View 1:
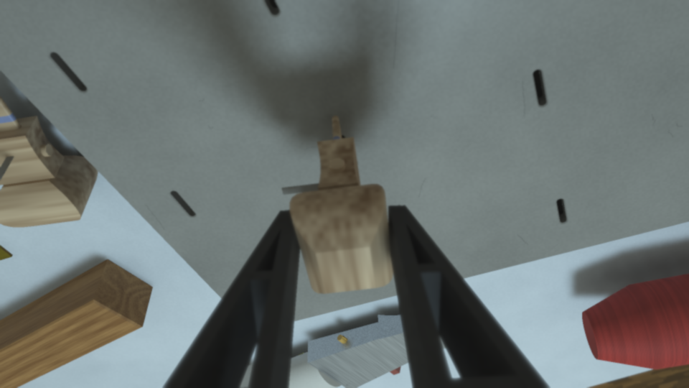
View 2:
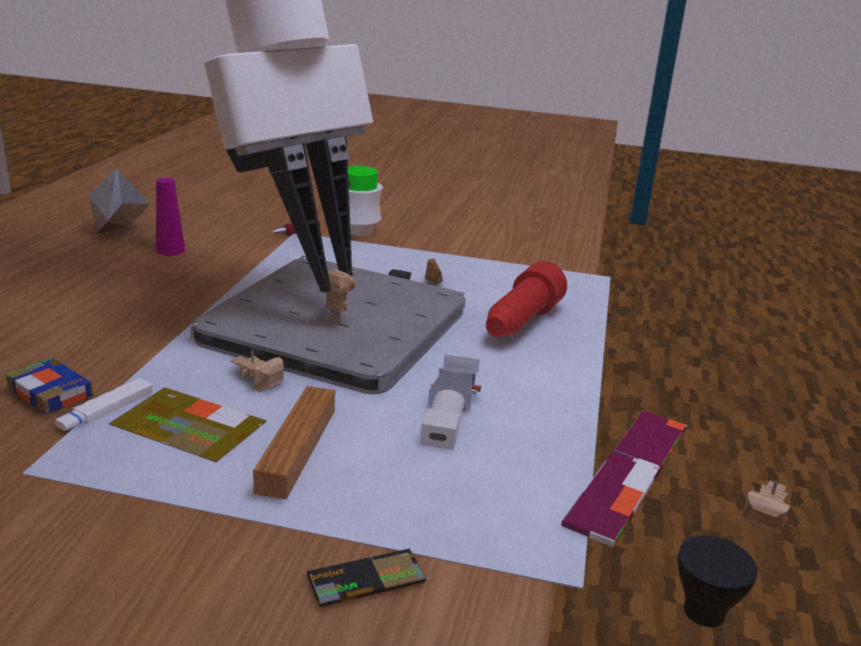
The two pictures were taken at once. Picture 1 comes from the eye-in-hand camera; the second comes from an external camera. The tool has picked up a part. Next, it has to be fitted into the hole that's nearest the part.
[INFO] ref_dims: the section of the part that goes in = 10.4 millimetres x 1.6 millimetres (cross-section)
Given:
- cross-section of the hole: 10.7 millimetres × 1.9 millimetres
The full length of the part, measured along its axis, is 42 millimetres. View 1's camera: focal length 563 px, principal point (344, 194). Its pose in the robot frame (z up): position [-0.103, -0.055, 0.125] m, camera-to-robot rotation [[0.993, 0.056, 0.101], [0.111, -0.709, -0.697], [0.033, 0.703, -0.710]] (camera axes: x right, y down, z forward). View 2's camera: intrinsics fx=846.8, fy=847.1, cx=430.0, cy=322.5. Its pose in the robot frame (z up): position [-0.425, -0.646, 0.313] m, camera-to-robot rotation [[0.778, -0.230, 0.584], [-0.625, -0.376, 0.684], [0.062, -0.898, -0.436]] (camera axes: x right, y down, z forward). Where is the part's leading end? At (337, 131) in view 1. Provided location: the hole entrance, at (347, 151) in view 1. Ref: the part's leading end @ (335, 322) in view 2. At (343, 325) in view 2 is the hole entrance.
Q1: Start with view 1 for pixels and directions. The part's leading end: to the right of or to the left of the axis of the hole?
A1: left
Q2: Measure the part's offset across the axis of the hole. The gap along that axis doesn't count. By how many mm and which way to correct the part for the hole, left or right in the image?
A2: 2 mm right
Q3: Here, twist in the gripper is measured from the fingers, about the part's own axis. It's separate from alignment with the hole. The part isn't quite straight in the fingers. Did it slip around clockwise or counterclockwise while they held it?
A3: It slipped around counterclockwise, 5 degrees.
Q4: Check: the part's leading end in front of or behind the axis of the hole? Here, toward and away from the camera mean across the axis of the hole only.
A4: in front
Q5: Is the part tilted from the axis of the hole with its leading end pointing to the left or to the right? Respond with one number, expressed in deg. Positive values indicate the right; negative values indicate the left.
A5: -1
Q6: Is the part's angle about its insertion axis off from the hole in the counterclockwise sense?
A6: No.
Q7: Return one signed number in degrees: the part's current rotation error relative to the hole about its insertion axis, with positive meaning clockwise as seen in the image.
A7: 15
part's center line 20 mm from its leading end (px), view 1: (341, 189)
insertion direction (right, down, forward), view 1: [-0.03, -0.70, 0.71]
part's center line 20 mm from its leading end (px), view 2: (336, 299)
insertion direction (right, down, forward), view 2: [-0.06, 0.90, 0.44]
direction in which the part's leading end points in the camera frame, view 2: [-0.08, 0.90, 0.43]
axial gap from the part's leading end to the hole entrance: 0 mm
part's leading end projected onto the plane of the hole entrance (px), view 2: (335, 323)
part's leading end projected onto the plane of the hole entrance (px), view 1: (337, 130)
